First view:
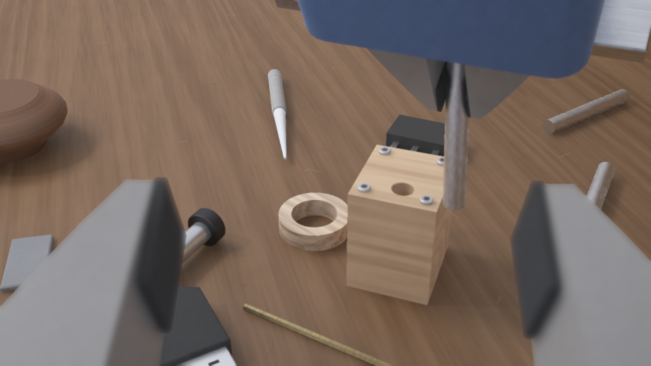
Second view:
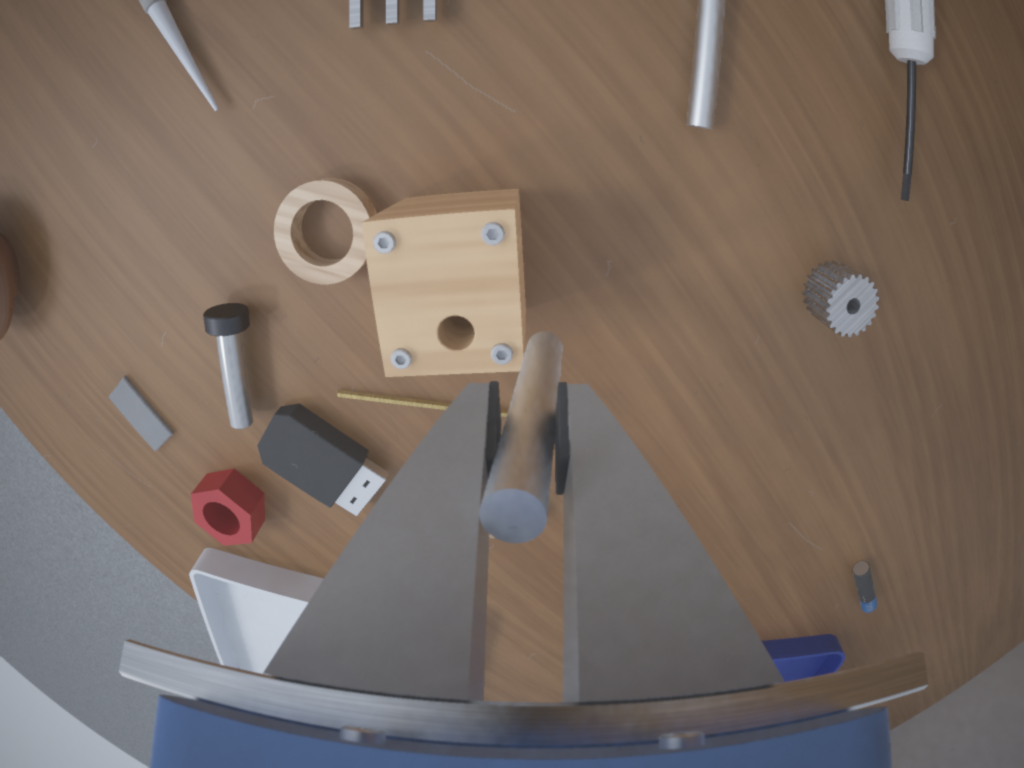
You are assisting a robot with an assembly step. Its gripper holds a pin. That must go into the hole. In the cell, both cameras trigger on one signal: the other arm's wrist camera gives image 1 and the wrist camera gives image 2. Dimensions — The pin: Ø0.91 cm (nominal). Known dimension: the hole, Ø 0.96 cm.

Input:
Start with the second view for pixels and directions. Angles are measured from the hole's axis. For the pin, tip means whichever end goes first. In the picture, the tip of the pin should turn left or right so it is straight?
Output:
left
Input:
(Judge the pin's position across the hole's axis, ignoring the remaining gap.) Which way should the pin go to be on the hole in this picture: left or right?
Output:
left
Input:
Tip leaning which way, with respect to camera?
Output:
Away from the camera.
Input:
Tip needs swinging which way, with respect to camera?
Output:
Toward the camera.
